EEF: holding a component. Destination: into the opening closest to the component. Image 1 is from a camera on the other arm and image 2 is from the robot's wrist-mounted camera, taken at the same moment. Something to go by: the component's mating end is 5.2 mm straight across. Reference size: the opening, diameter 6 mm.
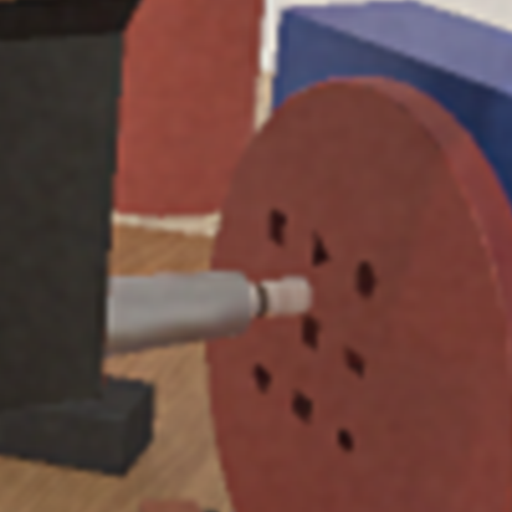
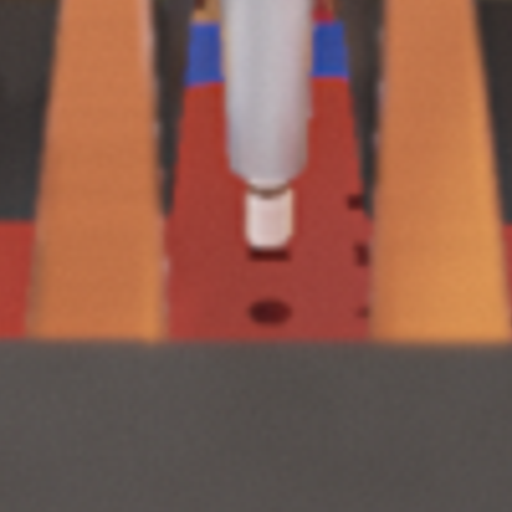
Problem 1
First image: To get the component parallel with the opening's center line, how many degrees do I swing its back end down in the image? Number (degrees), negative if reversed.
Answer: 0
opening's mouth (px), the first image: (365, 280)
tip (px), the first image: (302, 295)
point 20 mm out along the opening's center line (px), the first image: (248, 293)
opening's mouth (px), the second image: (270, 312)
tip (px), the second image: (267, 236)
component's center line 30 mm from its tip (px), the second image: (267, 26)
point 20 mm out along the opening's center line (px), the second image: (269, 178)
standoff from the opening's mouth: 10.8 mm
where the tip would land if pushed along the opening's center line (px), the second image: (268, 306)
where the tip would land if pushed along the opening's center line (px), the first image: (365, 288)
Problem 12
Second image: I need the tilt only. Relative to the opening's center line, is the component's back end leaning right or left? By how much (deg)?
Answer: 0 degrees
